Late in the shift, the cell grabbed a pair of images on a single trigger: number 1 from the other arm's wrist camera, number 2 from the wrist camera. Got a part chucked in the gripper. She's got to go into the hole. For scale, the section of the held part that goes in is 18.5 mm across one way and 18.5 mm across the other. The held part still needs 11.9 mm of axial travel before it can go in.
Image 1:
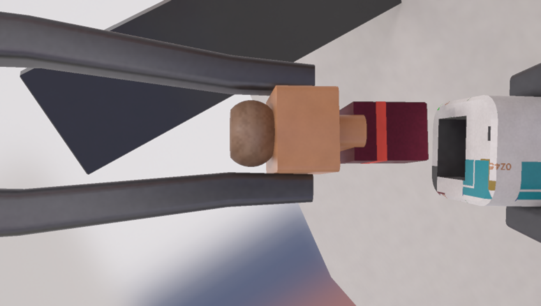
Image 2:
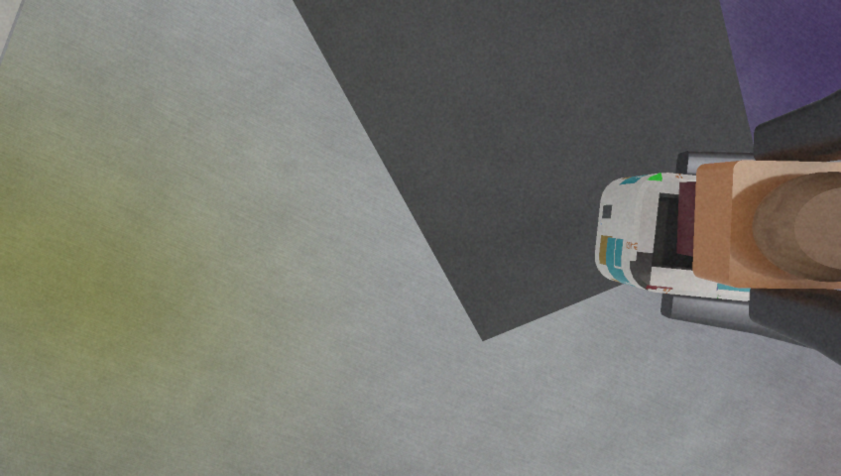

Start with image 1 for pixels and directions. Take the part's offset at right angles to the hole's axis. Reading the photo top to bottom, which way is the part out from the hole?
Toward the top
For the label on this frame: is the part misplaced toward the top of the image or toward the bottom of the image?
Top
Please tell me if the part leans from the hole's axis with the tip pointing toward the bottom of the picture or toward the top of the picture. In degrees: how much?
Up, 1°
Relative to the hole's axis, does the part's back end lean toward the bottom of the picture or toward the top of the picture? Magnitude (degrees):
Down, 1°
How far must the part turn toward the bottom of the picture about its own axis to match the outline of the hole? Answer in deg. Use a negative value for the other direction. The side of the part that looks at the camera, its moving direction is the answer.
5
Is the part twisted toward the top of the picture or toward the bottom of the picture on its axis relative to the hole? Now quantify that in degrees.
Up, 5°
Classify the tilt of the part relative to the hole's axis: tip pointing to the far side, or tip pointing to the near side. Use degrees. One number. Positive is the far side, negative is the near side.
0
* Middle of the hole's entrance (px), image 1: (451, 147)
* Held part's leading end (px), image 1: (417, 134)
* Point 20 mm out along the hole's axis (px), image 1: (393, 146)
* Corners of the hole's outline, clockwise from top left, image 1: (438, 118), (466, 115), (465, 180), (437, 176)
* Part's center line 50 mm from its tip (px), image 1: (267, 133)
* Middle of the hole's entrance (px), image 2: (691, 233)
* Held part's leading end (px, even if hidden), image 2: (711, 218)
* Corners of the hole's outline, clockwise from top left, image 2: (659, 192), (731, 200), (723, 273), (651, 266)
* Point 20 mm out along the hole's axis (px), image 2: (722, 235)
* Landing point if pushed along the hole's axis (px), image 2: (693, 217)
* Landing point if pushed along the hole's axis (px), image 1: (451, 135)
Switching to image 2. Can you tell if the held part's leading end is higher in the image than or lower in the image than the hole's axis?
Higher
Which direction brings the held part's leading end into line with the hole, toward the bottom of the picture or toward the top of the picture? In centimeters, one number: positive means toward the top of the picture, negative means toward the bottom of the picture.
-0.43
